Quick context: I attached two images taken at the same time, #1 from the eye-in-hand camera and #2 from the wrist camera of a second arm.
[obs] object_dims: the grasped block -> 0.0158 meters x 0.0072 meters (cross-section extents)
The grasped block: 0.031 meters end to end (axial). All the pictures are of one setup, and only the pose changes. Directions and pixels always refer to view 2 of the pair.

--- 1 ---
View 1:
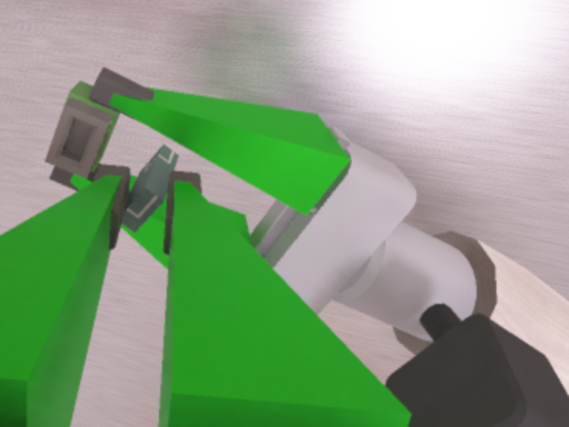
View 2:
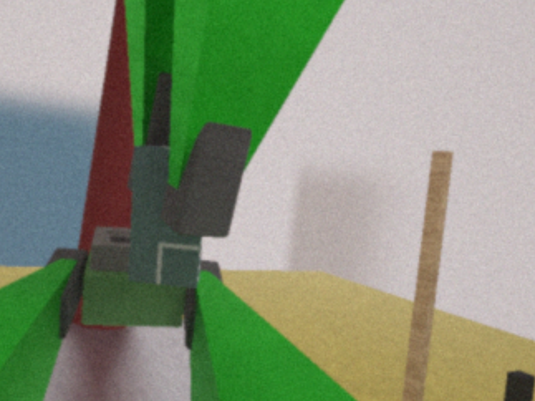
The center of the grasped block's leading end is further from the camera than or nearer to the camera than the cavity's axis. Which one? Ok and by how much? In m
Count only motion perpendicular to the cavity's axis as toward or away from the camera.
Nearer, 0.0314 m
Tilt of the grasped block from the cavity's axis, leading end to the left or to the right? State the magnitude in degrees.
Right, 2 degrees

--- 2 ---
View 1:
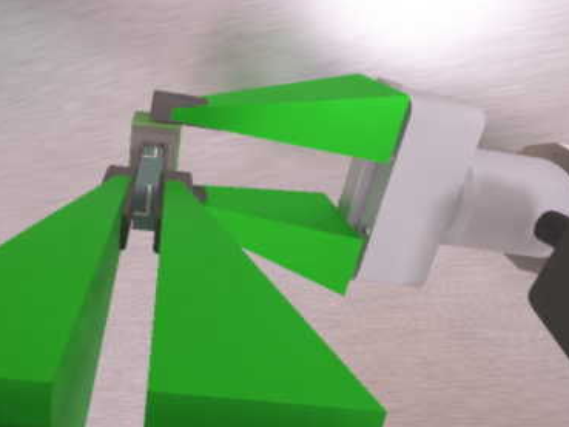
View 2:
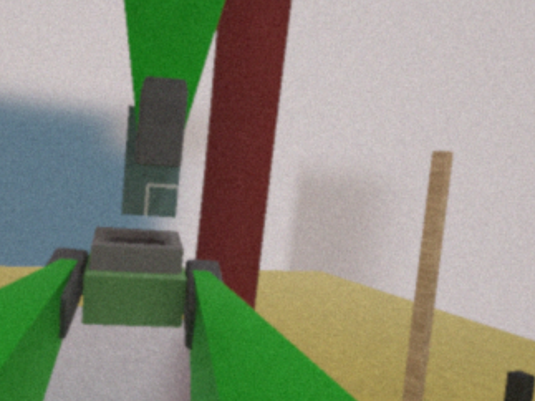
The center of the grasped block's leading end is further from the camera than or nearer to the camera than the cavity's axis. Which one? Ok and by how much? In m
Nearer, 0.0003 m
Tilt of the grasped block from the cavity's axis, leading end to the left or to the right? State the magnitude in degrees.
0 degrees

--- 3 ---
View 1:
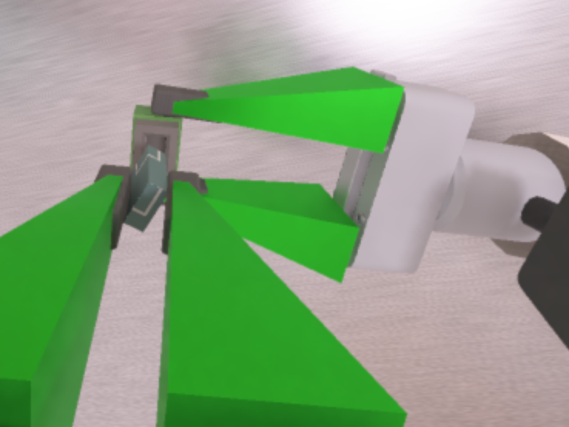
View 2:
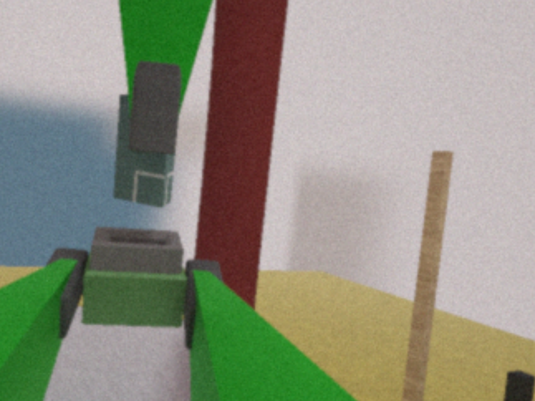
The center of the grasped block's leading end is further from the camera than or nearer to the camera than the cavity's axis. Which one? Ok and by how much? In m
Further, 0.0029 m
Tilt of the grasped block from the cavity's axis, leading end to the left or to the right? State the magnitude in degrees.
0 degrees
